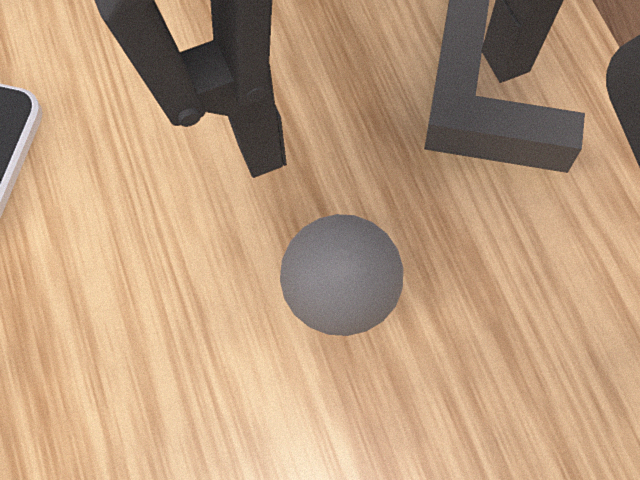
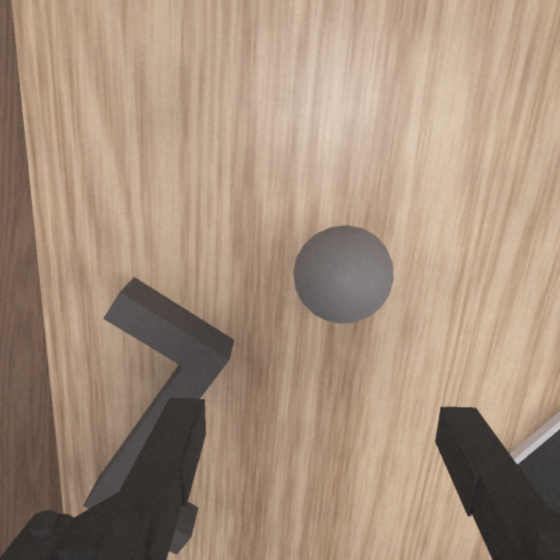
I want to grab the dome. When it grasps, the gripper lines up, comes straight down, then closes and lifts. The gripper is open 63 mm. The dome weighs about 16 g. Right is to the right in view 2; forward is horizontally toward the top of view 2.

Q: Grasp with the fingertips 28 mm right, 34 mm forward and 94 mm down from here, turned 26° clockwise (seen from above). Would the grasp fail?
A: Yes.
